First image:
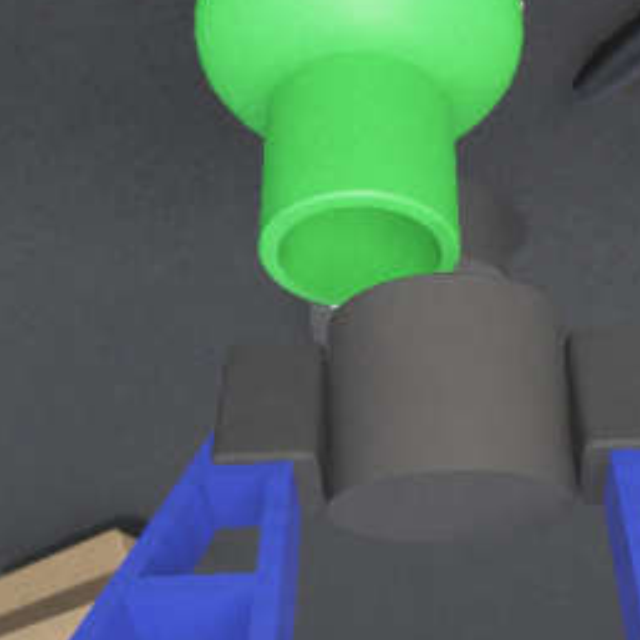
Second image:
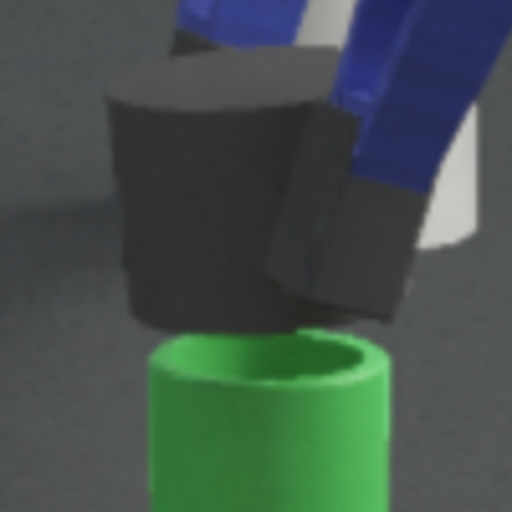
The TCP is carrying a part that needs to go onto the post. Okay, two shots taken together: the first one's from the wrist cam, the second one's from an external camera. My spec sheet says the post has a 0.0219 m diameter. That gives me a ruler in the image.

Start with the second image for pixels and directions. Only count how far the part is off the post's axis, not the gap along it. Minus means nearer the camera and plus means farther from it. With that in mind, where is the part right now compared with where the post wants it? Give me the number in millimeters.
-9.5 mm
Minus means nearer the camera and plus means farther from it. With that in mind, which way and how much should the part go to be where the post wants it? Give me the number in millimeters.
+9.5 mm
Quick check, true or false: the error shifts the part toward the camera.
True
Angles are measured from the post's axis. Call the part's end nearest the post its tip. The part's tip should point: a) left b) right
a
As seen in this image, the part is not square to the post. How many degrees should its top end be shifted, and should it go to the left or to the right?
5.1 degrees, to the right
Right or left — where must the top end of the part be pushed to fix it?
It must be pushed to the right.
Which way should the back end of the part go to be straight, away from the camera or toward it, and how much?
Away from the camera, 1.6 degrees.
